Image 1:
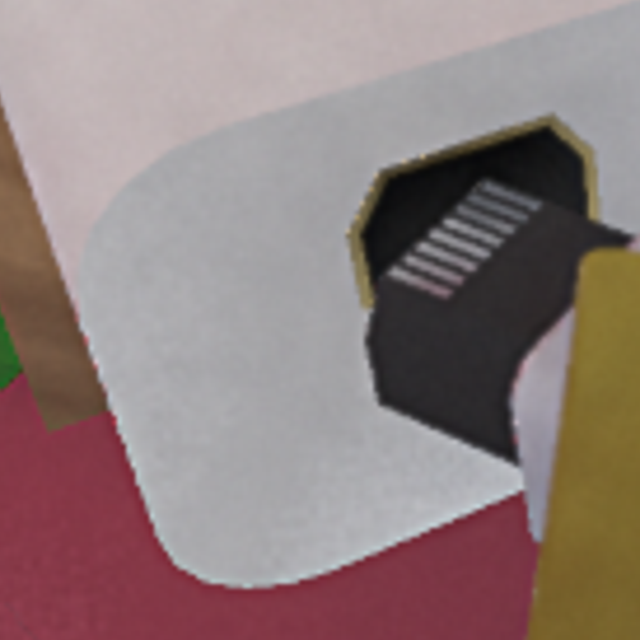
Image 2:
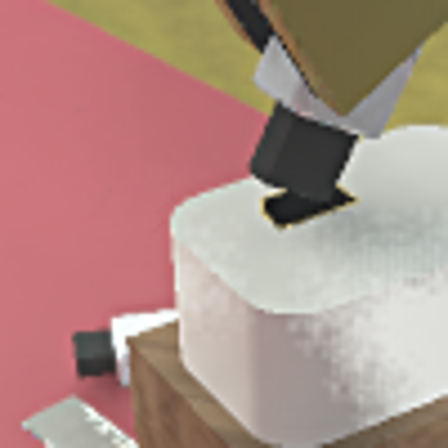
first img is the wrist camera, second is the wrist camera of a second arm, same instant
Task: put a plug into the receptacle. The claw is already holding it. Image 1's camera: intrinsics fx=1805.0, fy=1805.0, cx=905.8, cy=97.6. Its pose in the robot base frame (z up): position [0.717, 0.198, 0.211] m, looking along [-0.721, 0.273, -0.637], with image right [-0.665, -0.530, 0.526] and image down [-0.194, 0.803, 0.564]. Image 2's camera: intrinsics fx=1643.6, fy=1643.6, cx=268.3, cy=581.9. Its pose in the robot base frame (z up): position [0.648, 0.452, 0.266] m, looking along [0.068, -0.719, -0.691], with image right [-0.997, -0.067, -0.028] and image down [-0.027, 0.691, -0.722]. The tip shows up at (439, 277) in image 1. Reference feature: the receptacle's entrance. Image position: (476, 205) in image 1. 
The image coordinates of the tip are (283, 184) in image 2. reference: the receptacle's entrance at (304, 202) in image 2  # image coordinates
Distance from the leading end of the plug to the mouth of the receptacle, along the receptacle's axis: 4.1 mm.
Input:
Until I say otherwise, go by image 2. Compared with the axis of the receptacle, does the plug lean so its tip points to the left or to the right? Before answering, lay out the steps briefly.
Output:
Tip at (283, 184)
10 mm back along its center line: (312, 119)
If it were straight, that would be at (281, 120)
The difference has a component of 31.2 px to the right
At about 7.16 px/mm, that's 31.2 / 7.16 = 4.4 mm
Its rear end leans asin(4.4 / 10) = 26° that way, so its tip points to the left
Final answer: Left

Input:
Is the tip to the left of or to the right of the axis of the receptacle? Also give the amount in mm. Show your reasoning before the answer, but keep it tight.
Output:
Tip at (283, 184), receptacle at (304, 202)
Gap along the axis ≈ 4.1 mm
Pushed straight in, it lands at (283, 209)
Its miss has a component of 21.1 px to the left
Scale that way ≈ 6.89 px/mm
Offset = 21.1 / 6.89 = 3.1 mm
Final answer: 3.1 mm left

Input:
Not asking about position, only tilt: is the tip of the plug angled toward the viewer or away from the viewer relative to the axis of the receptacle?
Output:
Toward

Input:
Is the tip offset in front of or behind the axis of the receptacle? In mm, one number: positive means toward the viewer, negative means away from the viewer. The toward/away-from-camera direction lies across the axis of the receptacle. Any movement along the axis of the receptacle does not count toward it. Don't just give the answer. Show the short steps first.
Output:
Image 2: tip at (283, 184), receptacle at (304, 202)
Image 1: tip at (439, 277), receptacle at (476, 205)
Let g be the gap along the axis, d the offset away from image 2's camera, and s the offset to the right in image 2
s ≈ -3.1 mm
In image 2 it looks 2.5 mm out along the axis: 0.86 g + 0.51 d = 2.5
In image 1 it looks 2.2 mm out along the axis: 0.71 g - 0.47 d + 0.53 s = 2.2
Solving: g = 4.1 mm, d = -2.0 mm
Final answer: 2.0

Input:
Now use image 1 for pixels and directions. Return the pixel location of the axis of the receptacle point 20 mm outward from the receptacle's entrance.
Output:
(634, 459)

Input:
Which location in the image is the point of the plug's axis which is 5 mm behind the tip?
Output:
(518, 309)

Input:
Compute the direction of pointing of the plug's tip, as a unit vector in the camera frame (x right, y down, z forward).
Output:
[-0.89, -0.30, 0.33]

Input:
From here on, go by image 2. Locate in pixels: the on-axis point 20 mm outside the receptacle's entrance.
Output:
(302, 73)

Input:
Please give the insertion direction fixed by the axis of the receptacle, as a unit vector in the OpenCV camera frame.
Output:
[0.03, 0.72, 0.69]

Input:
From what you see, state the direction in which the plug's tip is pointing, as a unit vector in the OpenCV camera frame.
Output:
[-0.41, 0.83, 0.38]

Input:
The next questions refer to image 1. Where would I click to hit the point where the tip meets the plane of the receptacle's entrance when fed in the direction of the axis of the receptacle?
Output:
(412, 229)
